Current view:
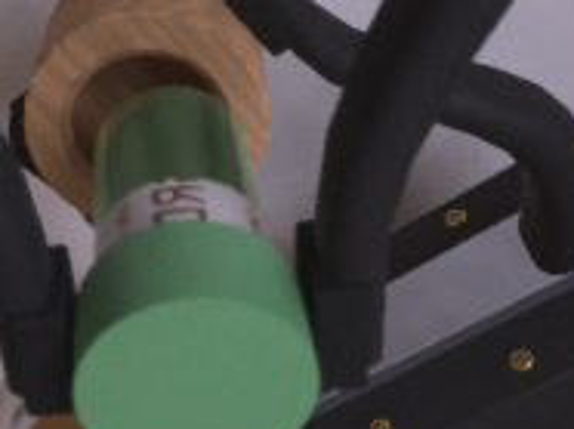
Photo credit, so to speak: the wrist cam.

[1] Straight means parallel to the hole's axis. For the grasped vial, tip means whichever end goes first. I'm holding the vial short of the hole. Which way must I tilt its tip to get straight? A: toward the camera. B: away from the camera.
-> B

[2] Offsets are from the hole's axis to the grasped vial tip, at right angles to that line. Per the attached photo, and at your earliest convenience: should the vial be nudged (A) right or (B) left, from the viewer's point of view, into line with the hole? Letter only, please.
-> B

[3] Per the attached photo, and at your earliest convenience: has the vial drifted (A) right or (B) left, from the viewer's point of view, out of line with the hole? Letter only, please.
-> A

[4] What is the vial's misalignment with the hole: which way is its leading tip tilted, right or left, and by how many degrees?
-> Left, 5 degrees
